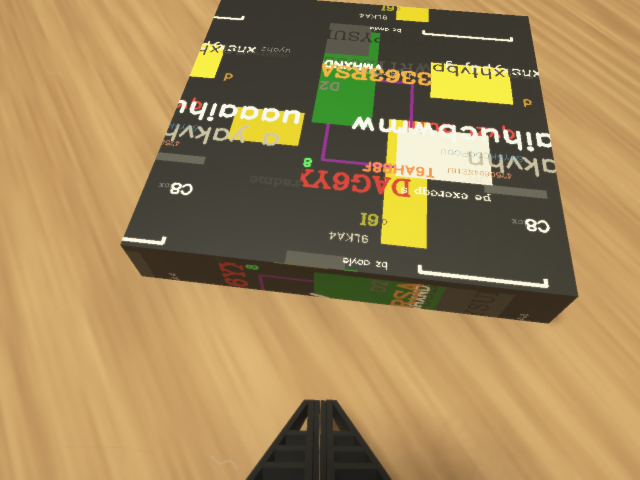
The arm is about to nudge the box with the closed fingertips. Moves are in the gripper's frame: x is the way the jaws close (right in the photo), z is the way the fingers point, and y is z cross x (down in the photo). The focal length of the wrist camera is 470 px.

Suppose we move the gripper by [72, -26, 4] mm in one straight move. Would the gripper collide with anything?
No.
